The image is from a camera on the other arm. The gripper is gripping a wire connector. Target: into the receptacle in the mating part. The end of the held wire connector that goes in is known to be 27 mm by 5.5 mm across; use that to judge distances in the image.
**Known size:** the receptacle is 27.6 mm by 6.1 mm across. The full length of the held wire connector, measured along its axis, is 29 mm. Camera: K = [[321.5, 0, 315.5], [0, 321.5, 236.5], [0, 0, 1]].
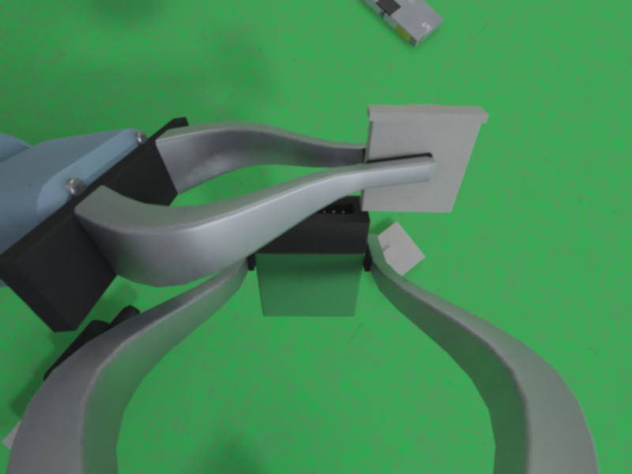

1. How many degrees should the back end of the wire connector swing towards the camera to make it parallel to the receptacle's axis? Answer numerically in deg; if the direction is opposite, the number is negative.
0
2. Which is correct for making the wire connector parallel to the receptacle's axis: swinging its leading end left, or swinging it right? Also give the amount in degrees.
left, 1°
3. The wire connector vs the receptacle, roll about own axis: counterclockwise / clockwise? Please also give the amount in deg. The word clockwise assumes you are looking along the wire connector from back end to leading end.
clockwise, 1°
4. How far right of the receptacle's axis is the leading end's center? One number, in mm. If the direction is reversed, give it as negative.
28.7
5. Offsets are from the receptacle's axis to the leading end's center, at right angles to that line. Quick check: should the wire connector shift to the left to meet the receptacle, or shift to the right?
It should shift to the left.
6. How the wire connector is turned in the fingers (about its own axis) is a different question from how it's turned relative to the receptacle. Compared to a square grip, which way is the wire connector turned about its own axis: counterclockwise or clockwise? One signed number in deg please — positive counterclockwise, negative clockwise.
0
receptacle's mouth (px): x=309, y=207
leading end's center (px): x=404, y=207
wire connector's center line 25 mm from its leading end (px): x=422, y=126
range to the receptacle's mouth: 10.1 cm
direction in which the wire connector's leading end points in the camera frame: [-0.01, 0.77, 0.64]
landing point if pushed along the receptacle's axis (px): x=403, y=211
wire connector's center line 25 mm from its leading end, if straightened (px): x=423, y=126
